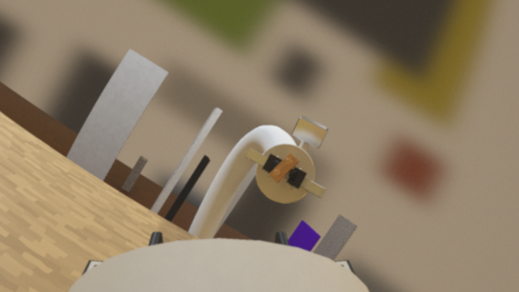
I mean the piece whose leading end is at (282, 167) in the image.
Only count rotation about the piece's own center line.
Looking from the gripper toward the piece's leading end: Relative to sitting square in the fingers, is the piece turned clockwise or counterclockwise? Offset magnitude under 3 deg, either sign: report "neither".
Counterclockwise
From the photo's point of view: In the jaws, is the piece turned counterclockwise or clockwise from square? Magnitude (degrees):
Clockwise, 17 deg
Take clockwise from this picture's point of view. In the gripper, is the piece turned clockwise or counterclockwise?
Clockwise
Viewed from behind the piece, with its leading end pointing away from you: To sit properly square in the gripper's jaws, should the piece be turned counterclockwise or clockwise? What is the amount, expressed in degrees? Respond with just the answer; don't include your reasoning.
Clockwise, 17 deg
